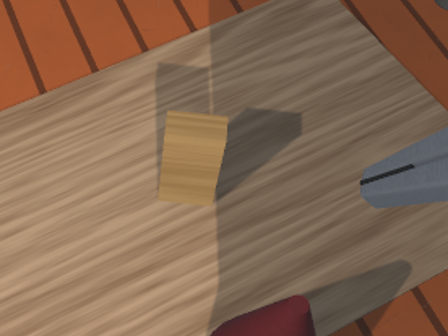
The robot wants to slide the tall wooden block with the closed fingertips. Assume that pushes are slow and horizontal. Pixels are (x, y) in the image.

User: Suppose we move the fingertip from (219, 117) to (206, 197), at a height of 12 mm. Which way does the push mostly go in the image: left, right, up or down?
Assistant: down

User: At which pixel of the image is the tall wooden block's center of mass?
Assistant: (190, 161)

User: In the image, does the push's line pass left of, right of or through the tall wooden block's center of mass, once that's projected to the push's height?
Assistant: Right of it

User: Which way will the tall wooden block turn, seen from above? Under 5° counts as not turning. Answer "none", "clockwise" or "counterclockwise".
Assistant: clockwise
